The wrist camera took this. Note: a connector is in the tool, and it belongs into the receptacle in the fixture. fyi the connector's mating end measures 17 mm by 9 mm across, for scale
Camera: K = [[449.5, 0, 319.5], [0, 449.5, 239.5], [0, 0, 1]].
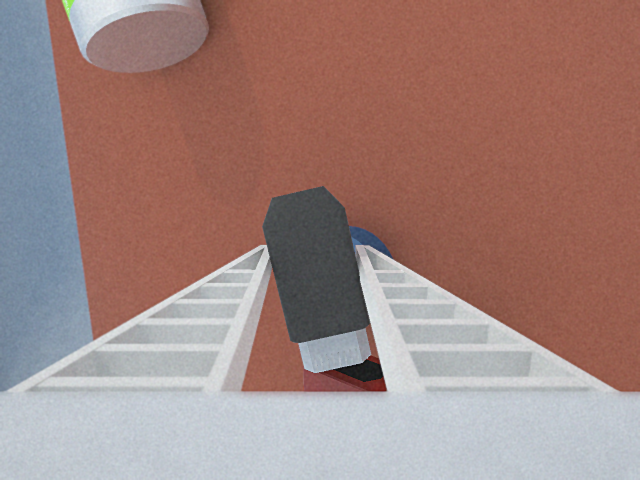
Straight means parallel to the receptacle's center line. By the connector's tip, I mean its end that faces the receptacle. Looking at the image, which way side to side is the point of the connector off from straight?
Right
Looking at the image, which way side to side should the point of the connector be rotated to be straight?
Left
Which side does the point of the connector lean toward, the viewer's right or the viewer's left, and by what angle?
The viewer's right, 13°
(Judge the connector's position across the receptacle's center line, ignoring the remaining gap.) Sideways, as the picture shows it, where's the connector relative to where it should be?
Too far left
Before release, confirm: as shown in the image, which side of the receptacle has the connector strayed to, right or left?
Left
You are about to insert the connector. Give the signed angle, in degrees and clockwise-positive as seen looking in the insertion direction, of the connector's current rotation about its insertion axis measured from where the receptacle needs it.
-38°
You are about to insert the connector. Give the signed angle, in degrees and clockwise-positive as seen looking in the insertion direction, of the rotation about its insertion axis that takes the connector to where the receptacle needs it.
+38°
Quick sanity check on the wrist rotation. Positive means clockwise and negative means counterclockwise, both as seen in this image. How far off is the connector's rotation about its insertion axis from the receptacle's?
-38°
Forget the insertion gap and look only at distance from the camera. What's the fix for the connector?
Move it away from the camera.
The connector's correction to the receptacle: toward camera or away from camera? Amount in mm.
Away from camera, 5.3 mm.
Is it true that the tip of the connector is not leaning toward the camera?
No
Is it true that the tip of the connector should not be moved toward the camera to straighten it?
Yes
